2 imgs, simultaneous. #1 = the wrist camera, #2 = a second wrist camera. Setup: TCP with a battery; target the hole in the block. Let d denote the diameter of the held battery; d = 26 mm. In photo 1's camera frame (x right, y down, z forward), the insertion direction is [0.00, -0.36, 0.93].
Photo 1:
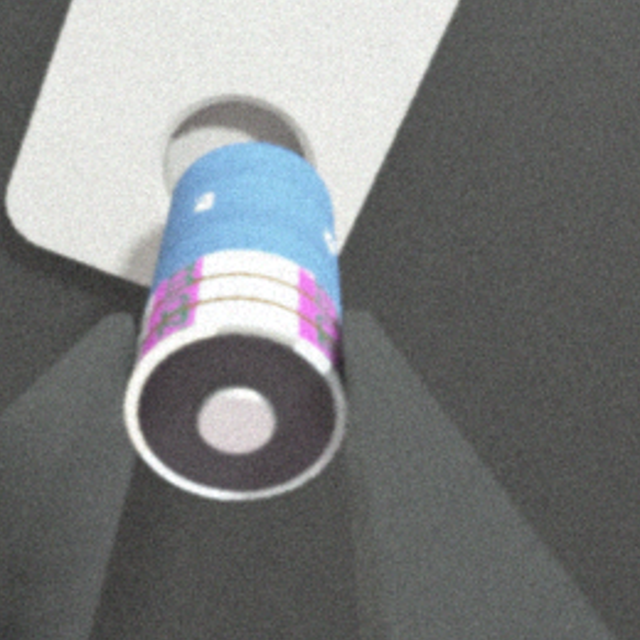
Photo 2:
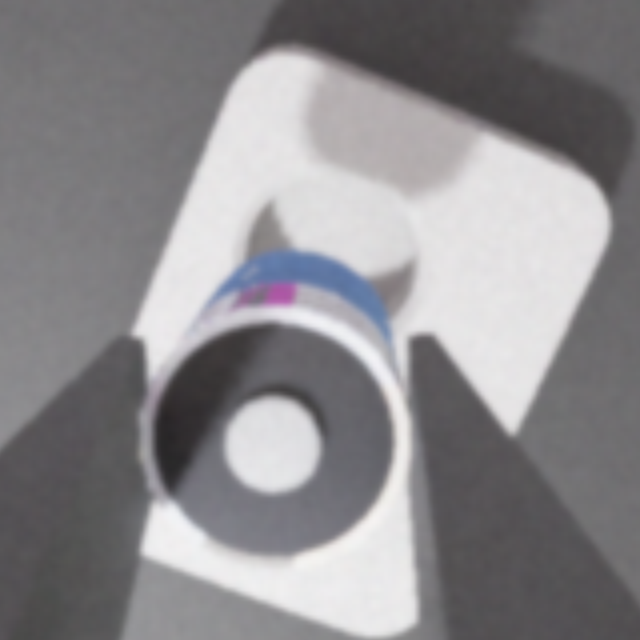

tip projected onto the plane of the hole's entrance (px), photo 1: [258, 158]
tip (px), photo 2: [294, 346]
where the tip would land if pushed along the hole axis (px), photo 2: [302, 283]

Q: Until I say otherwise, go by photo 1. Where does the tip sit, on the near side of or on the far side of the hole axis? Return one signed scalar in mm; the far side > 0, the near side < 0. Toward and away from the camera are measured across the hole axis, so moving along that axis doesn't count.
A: -4.0

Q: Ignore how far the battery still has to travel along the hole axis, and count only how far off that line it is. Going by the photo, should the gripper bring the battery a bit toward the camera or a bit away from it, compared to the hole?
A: A bit away from the camera, 4.0 mm.
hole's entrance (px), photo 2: [331, 262]
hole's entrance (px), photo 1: [234, 175]
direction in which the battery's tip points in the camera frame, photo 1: [0.00, -0.48, 0.88]
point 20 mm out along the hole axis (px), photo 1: [227, 211]
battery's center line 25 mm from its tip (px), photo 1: [245, 301]
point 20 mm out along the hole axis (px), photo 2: [330, 298]
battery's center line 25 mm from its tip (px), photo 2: [285, 386]

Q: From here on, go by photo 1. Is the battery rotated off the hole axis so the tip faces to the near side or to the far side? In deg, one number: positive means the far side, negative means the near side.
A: -8

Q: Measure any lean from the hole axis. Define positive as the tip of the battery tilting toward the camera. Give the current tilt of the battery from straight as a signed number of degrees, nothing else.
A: 8
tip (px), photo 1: [251, 216]
